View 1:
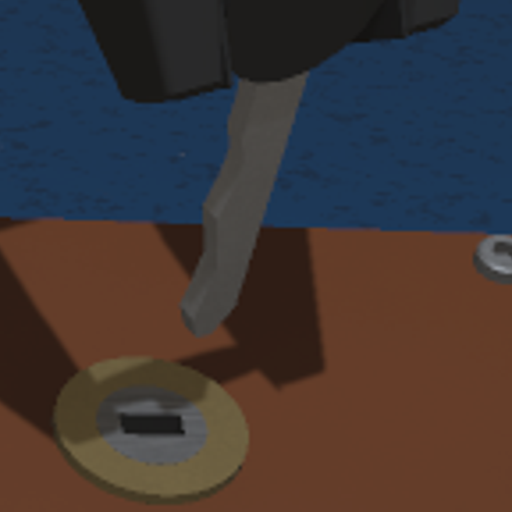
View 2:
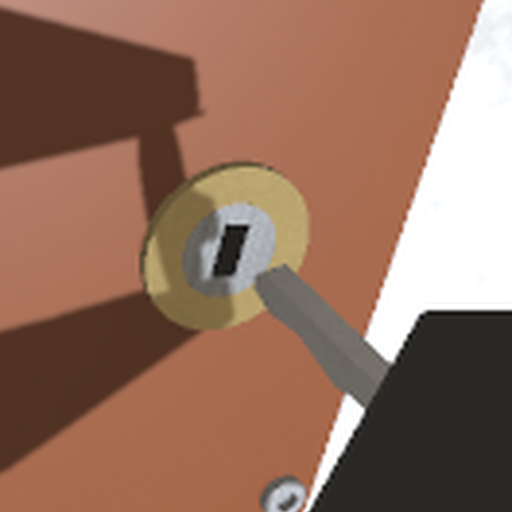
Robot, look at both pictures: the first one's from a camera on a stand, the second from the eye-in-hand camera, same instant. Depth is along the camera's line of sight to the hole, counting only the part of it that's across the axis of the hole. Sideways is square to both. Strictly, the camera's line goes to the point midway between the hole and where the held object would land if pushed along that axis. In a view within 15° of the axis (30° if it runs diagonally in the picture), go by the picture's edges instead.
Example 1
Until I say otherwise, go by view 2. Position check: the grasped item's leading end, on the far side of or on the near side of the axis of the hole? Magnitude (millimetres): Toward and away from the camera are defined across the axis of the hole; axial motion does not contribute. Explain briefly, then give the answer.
View 2: tip at [264, 278], hole at [229, 251]
View 1: tip at [197, 328], hole at [151, 424]
Let g be the gap along the axis, d the offset away from view 2's camera, and s the offset to the right in view 2
s ≈ 0.6 mm
In view 2 it looks 4.7 mm out along the axis: 0.65 g + 0.76 d = 4.7
In view 1 it looks 10.8 mm out along the axis: 0.75 g - 0.64 d - 0.18 s = 10.8
Solving: g = 11.5 mm, d = -3.6 mm
Answer: near side, 3.6 mm
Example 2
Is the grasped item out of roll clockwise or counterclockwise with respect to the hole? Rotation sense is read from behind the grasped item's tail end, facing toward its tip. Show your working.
Across its tip, its midline runs from [254, 282] to [275, 274]
Matched to the hole, that would run from [254, 278] to [274, 278]
So it's rolled about 25° counterclockwise
Answer: counterclockwise
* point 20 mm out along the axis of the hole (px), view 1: [195, 282]
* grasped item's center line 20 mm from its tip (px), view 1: [243, 174]
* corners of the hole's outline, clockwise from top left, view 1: [118, 413], [181, 415], [185, 436], [122, 434]
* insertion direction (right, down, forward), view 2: [-0.61, -0.34, 0.71]
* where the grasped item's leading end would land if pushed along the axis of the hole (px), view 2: [216, 229]
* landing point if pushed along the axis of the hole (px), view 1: [172, 408]
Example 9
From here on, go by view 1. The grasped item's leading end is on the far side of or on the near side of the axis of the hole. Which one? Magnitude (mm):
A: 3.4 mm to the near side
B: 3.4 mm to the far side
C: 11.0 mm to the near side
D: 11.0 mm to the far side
B
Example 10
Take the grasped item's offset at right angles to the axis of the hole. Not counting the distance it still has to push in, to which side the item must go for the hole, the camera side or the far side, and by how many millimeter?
To the camera side, 3.4 mm.
